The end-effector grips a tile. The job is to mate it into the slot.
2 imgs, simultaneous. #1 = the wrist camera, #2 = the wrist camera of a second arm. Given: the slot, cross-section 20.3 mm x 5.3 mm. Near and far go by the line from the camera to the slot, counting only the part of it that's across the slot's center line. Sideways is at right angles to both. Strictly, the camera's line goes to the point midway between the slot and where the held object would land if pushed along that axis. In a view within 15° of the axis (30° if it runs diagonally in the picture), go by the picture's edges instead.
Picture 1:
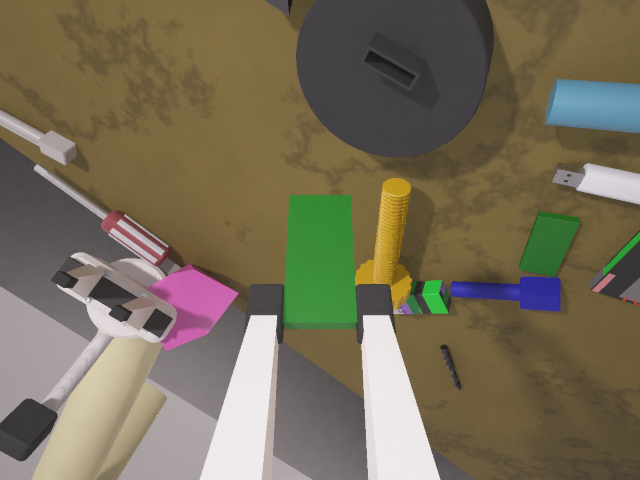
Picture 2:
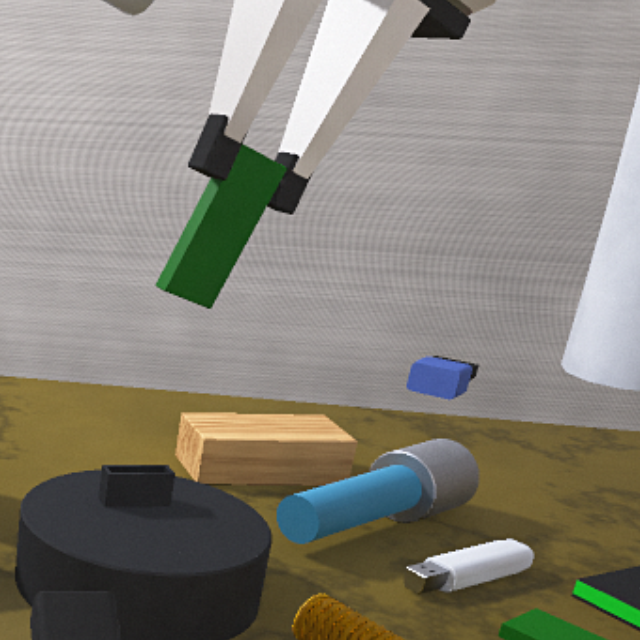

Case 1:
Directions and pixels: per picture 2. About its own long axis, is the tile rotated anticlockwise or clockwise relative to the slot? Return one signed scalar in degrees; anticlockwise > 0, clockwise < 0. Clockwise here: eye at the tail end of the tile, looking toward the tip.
19

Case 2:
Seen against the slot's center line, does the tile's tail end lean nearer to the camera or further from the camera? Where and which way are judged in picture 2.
Further

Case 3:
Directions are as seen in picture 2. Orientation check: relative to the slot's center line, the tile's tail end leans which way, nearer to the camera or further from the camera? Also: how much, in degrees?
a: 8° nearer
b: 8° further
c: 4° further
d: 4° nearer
b

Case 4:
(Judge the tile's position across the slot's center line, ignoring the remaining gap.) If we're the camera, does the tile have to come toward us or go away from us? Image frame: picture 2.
away from us

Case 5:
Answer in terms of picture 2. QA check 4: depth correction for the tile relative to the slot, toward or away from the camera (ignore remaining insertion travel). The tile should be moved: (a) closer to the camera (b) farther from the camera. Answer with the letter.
b

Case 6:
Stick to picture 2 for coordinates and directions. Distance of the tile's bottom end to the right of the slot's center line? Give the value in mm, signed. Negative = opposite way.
6.5

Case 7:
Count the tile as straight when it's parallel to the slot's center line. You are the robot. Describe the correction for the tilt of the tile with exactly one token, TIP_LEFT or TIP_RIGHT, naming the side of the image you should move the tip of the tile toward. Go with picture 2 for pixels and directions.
TIP_RIGHT

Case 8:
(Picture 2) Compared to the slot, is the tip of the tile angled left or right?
Left.
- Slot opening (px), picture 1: (389, 68)
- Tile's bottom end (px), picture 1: (319, 199)
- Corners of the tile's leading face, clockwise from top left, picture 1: (289, 194), (350, 194), (349, 203), (290, 203)
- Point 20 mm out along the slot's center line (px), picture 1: (375, 93)
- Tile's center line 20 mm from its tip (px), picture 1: (319, 250)
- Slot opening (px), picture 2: (138, 469)
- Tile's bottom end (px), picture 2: (183, 297)
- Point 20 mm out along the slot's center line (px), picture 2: (145, 413)
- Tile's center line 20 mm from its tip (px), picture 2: (216, 234)
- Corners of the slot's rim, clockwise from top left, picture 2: (106, 466), (165, 466), (170, 472), (111, 472)
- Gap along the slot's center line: 62.3 mm
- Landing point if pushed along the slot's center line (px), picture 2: (156, 489)
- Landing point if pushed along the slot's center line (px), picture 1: (371, 104)

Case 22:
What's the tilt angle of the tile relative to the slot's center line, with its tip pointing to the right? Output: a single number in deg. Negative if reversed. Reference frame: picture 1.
-22
